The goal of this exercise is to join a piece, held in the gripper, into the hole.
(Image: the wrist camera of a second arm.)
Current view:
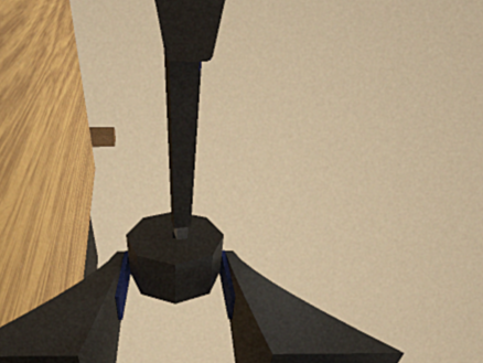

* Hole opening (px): (178, 234)
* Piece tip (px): (181, 236)
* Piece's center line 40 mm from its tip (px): (182, 103)
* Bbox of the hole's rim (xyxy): [172, 231, 184, 238]
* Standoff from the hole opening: 0.3 mm
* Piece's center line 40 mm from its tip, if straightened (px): (182, 100)
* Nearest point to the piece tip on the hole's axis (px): (178, 234)
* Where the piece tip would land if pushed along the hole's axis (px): (180, 236)

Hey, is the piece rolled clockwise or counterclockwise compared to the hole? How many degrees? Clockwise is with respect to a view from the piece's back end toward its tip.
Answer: Can't tell exactly from this view: somewhere between 20 degrees clockwise and 25 degrees counterclockwise. A closer look or another angle would help.

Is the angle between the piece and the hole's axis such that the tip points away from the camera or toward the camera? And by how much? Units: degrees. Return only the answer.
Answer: Away, 3 degrees

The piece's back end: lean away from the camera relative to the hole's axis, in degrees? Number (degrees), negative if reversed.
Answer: -3

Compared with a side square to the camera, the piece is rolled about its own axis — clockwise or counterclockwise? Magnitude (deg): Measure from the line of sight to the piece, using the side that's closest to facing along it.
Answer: Unclear from this view: somewhere between 3 degrees clockwise and 41 degrees counterclockwise. I'd look again from closer, or from another side.

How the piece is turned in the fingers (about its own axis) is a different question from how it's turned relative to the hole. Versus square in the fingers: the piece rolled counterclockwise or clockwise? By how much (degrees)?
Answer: Unclear from this view: probably between 8 degrees counterclockwise and 53 degrees counterclockwise. I'd look again from closer, or from another side.

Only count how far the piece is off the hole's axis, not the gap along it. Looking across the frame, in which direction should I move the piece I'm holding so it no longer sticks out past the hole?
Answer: To the left.

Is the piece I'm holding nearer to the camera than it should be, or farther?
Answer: It's nearer than it should be.
